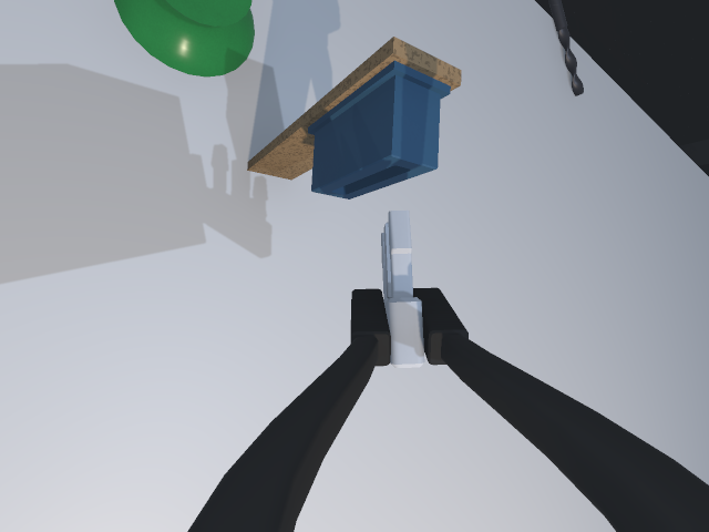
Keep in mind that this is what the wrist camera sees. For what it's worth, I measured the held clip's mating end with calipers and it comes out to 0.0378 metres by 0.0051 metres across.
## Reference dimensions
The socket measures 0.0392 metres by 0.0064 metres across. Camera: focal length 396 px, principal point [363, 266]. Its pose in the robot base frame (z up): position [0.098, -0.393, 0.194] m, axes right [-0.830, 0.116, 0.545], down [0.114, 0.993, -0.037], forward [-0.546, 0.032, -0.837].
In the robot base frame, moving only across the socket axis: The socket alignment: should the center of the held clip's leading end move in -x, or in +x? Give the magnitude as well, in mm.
-x, 0.9 mm
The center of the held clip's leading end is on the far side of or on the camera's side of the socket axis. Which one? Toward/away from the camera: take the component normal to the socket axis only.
Camera's side
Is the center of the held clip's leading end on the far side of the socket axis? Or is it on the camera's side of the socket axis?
Camera's side
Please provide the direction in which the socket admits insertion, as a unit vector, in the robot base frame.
[-0.20, -0.98, 0.00]
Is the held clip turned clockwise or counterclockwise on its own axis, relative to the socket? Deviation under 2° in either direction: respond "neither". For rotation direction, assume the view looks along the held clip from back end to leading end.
Counterclockwise
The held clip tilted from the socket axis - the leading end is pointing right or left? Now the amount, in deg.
Left, 5°
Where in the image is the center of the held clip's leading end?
[393, 224]
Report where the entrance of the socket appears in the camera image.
[366, 182]
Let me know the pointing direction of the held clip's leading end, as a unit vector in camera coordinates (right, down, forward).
[-0.04, -1.00, 0.09]
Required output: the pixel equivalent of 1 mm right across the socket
3.0
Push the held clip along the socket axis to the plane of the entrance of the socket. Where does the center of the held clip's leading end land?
[395, 169]
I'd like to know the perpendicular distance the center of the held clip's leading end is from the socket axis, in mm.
16.9 mm
